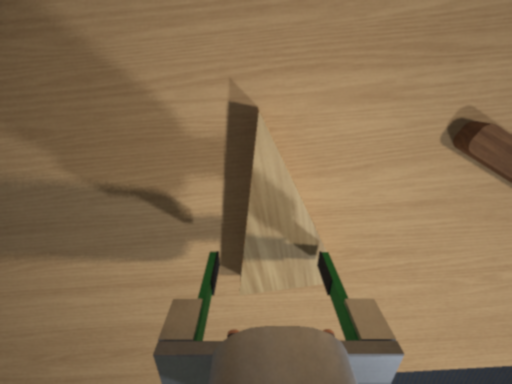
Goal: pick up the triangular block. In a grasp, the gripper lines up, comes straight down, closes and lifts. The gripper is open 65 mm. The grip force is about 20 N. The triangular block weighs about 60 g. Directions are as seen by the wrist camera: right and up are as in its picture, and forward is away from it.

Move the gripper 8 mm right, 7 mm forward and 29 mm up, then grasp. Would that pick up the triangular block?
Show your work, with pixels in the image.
Open fingertips: (233, 212) and (327, 212)
Their height above the table: 7 mm
Way in: clear.
The fingers overlap it by 13 mm from their tips.
Width at the pads: 45 mm
Once gripped, the pads press on it about 15° from head-on.
Weight: about 60 g
Center of mass: (280, 234), 16 mm horizontally from the middle of where it's gripped
The pads can hold that.
Answer: Yes.
